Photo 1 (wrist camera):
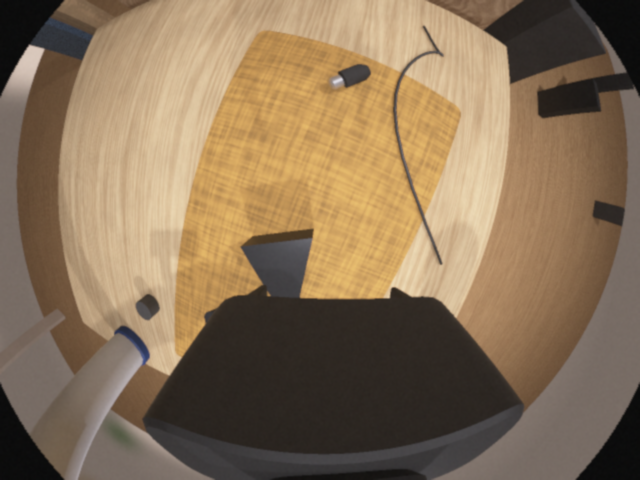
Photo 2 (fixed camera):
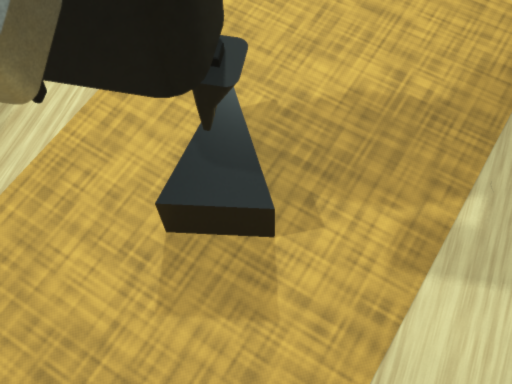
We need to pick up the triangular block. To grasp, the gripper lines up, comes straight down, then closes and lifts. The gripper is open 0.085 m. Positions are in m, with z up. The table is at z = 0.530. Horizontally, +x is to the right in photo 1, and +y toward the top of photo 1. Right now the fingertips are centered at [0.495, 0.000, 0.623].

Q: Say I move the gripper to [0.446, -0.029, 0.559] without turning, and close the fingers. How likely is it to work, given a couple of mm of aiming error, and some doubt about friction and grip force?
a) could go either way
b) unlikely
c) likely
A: c
